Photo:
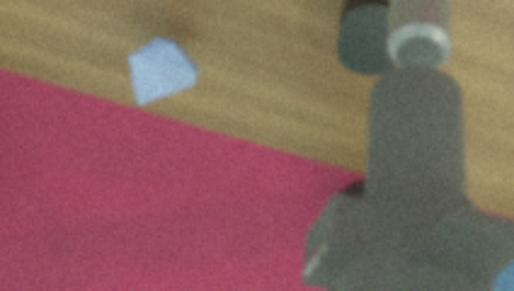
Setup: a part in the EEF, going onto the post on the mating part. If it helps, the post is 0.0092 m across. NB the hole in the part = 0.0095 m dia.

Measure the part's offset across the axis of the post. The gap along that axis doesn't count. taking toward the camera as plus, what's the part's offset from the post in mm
-2.5 mm

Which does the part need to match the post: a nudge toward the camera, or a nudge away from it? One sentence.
It needs a nudge toward the camera.

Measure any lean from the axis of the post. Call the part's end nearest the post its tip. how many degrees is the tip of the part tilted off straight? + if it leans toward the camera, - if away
+2°
